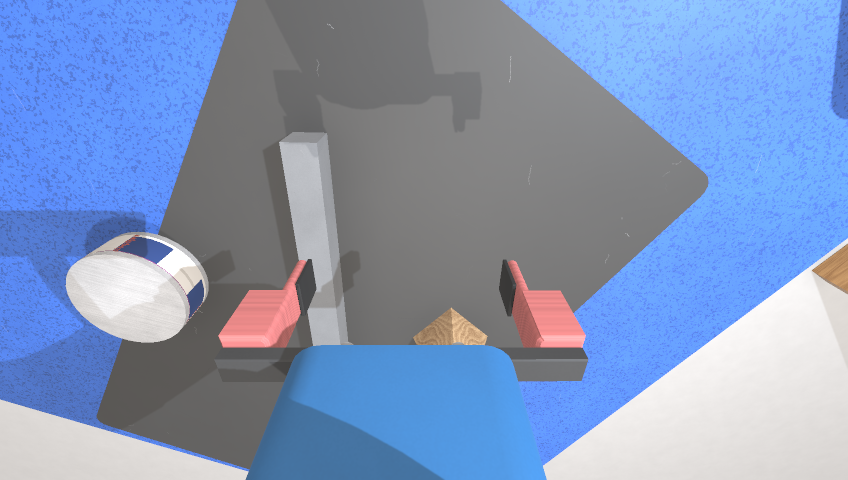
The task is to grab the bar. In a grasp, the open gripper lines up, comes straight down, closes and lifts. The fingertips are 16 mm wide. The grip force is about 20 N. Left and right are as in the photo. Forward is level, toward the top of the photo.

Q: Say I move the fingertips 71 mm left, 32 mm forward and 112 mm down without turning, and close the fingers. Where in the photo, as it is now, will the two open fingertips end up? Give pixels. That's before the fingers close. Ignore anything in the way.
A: [243, 141] and [368, 142]

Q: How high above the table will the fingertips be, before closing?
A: 10 mm

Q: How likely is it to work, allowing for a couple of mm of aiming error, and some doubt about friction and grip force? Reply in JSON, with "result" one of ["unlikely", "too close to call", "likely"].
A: {"result": "likely"}

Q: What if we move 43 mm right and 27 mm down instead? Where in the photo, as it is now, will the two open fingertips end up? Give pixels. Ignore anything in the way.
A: [411, 243] and [573, 244]

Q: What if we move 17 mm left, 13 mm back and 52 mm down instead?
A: [311, 242] and [452, 243]

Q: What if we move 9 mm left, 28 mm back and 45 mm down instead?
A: [325, 270] and [465, 270]

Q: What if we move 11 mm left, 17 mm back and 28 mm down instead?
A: [312, 270] and [467, 271]

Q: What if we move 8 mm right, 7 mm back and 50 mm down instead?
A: [351, 234] and [495, 235]

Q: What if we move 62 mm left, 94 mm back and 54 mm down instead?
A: [265, 341] and [384, 341]

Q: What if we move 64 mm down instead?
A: [340, 214] and [479, 214]
